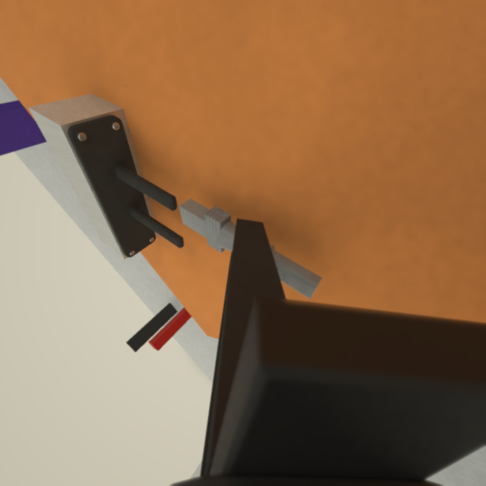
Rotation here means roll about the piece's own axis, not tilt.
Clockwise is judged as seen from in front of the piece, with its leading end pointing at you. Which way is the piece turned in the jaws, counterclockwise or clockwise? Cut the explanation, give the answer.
Clockwise
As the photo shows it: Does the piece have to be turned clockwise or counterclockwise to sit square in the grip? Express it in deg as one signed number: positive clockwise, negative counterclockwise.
18
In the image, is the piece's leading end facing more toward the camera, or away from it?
Away
